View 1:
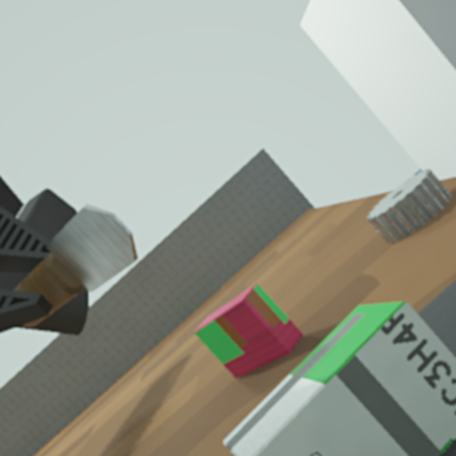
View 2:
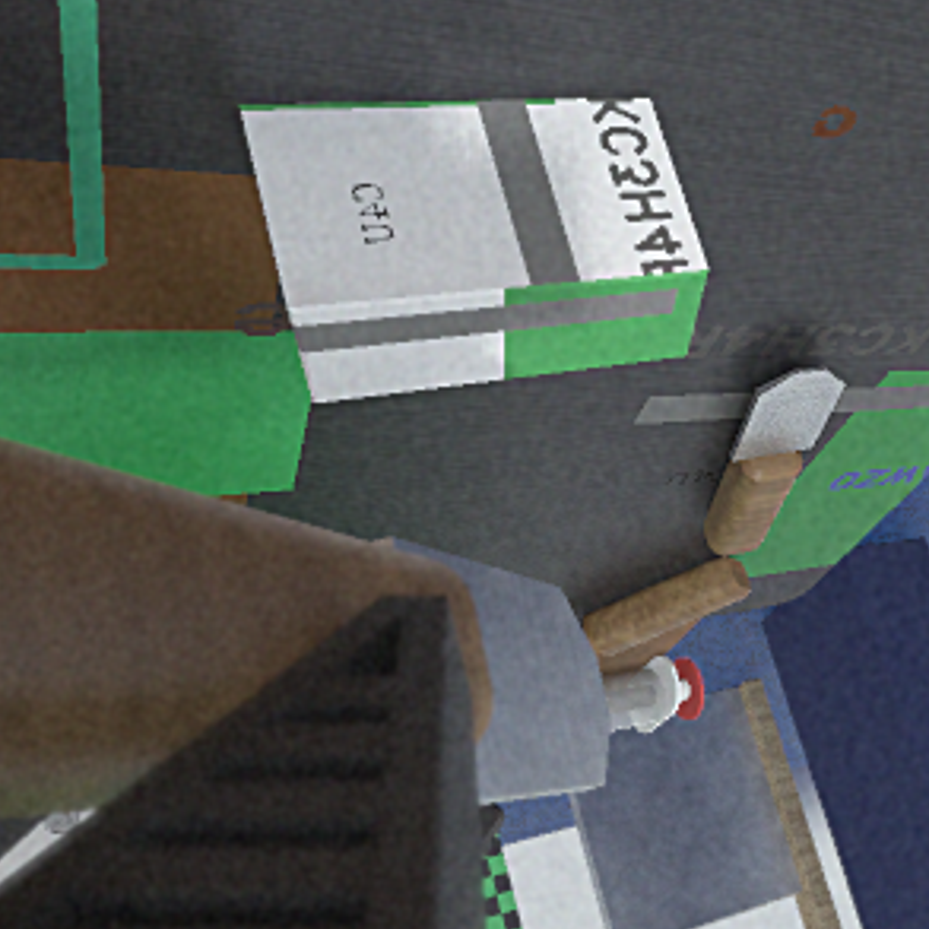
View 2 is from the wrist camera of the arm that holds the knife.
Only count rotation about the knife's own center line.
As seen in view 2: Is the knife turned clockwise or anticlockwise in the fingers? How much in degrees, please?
anticlockwise, 16.2 degrees
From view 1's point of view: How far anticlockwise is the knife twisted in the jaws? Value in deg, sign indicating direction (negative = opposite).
-16.2
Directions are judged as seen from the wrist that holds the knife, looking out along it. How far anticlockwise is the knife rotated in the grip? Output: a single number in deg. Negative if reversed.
16.2
